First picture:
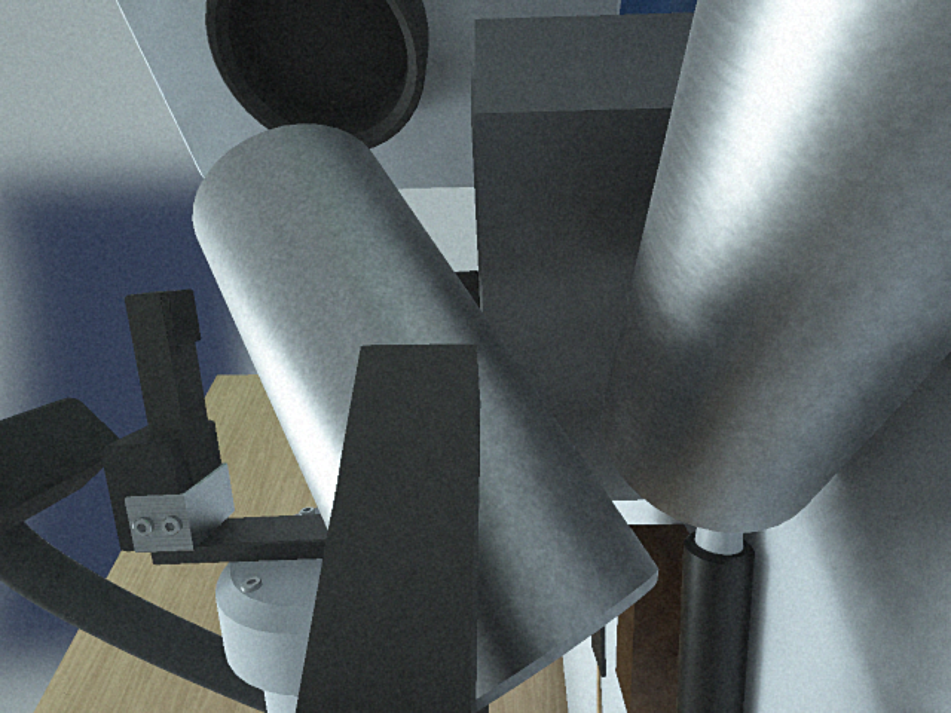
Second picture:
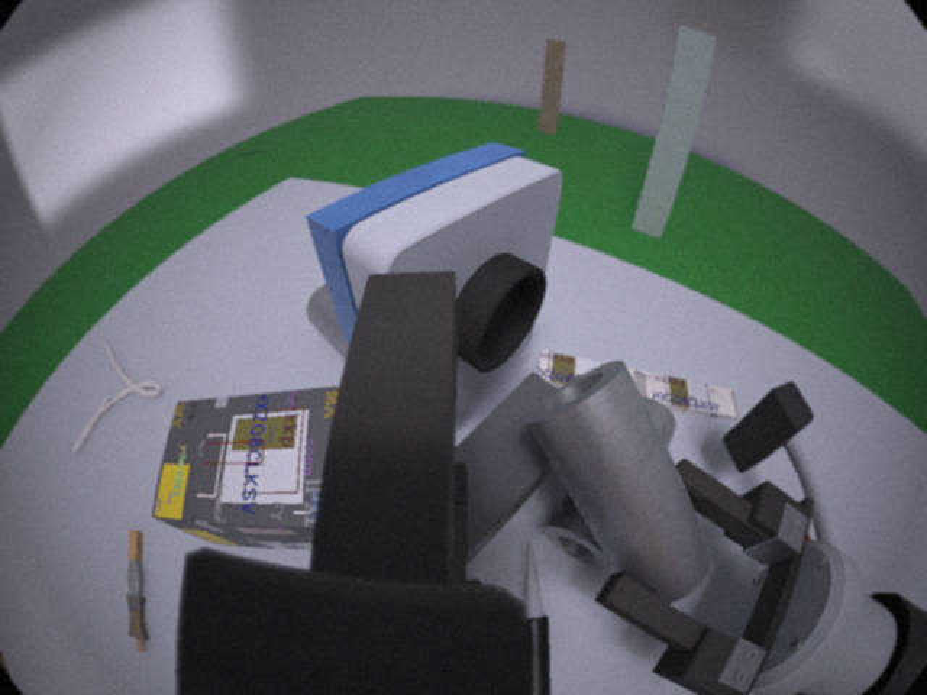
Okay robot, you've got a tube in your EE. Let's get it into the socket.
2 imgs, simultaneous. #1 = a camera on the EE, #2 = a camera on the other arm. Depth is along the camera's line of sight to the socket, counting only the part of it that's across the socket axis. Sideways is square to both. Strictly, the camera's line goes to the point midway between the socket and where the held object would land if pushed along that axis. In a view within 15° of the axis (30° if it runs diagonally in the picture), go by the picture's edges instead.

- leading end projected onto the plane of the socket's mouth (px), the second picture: x=493, y=338
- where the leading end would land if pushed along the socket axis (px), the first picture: x=324, y=117
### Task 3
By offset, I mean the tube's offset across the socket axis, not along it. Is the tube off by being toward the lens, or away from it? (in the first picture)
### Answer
Away from the lens, 12.3 mm.
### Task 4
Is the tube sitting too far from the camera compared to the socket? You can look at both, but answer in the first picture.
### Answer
Yes
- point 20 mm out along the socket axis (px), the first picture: x=300, y=108
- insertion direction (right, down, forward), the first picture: [-0.01, -0.79, 0.61]
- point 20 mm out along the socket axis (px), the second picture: x=559, y=350
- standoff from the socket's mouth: 33.5 mm
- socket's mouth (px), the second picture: x=514, y=322
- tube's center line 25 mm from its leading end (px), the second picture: x=608, y=452
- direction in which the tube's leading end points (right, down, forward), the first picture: [-0.51, -0.77, 0.39]
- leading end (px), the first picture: x=295, y=209
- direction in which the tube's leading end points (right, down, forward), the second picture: [-0.52, -0.85, 0.07]
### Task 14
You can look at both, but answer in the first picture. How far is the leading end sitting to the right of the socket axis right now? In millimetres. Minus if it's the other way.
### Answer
4.9
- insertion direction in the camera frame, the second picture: [-0.75, -0.51, 0.43]
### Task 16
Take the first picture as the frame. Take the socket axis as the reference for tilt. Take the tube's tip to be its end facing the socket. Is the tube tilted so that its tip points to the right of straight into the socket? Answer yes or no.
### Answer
no
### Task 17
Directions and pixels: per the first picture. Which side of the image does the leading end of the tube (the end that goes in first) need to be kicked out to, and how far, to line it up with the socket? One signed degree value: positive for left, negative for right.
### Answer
-31°
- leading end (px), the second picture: x=574, y=390
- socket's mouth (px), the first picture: x=318, y=59
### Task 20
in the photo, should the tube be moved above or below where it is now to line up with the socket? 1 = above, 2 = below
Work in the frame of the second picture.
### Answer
1
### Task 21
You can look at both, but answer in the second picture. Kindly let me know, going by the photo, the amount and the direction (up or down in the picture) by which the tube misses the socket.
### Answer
Down, 8.8 mm
